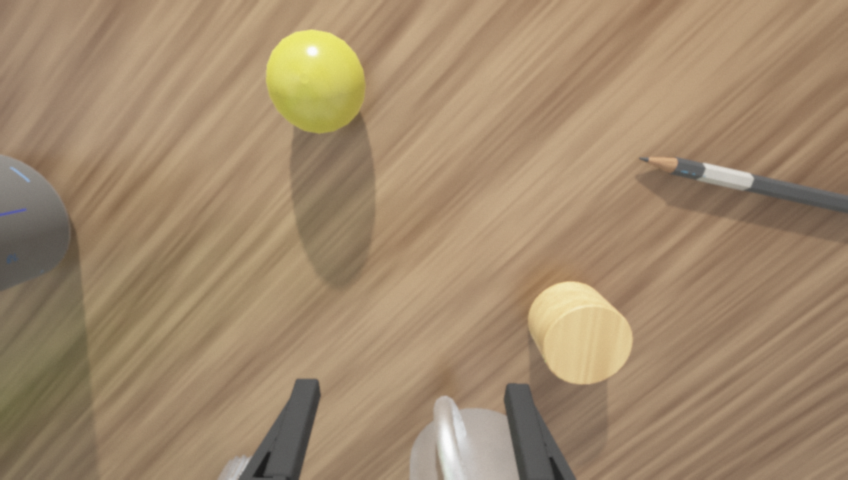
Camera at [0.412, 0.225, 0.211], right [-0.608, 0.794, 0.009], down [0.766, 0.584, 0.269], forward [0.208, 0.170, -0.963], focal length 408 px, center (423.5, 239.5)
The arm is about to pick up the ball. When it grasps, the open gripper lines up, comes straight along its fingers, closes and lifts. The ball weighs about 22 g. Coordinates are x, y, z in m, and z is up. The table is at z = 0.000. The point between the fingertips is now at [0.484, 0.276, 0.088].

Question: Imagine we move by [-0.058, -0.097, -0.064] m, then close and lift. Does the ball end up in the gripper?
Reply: Yes

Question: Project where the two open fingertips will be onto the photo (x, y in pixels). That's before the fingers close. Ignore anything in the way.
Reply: [240, 81] and [390, 86]

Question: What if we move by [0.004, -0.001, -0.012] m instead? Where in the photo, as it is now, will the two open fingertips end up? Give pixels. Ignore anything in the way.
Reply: [320, 373] and [489, 377]

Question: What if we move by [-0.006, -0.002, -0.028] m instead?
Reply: [341, 332] and [497, 336]
